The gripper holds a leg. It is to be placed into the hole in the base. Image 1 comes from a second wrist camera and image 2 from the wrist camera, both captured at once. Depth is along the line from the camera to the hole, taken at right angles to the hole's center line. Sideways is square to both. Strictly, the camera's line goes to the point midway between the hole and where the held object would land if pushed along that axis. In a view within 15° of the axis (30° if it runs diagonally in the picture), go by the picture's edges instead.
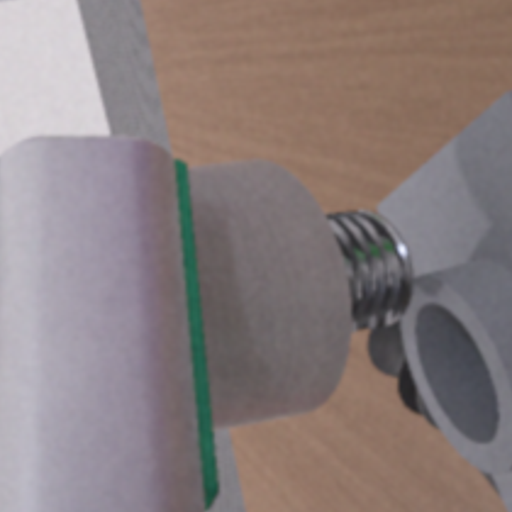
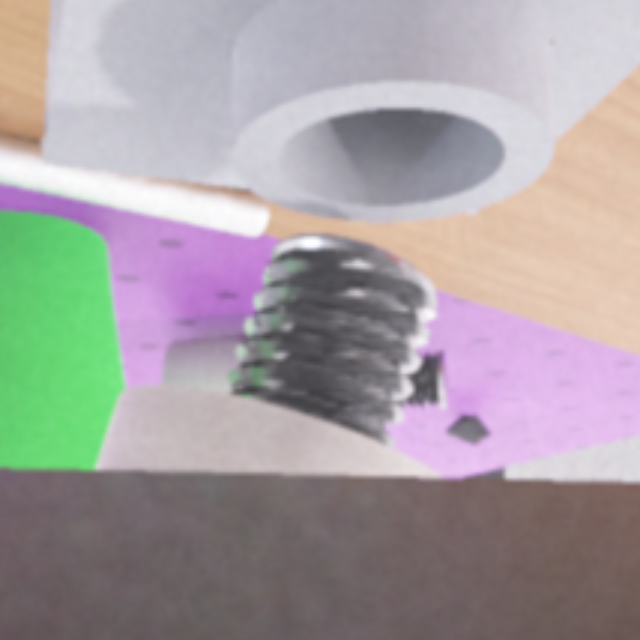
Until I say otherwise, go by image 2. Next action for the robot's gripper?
Tilt the leg's back end 17.1 degrees to the right and 3.9 degrees away from the viewer, pivoting on its leading end. Shift the leg 2.9 mm to the right and 15.3 mm toward the viewer. Then guide it straight in.
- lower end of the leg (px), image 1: (374,266)
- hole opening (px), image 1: (454,371)
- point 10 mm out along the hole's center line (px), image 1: (384,392)
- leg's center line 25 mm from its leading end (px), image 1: (221,289)
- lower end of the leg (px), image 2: (355,273)
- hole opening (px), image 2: (390,161)
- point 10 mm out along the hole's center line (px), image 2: (391,285)
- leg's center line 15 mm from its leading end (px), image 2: (304,426)
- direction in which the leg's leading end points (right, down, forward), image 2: [0.31, -0.93, 0.21]
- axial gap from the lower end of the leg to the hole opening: 3.6 mm
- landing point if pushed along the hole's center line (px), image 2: (355,235)
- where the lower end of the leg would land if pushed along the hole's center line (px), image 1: (397,260)
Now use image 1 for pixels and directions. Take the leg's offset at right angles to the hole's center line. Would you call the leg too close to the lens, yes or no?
No
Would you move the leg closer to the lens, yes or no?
Yes
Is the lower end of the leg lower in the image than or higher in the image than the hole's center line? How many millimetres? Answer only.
higher, 15.1 mm
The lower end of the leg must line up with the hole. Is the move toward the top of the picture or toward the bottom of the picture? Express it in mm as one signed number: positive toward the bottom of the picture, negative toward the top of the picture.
15.1
